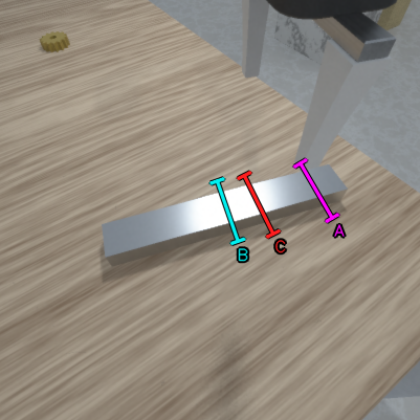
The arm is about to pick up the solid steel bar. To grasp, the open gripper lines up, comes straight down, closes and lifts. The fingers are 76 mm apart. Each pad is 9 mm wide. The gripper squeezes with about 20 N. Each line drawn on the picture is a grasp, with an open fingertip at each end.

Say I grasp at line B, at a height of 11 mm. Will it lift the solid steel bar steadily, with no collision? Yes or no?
Yes
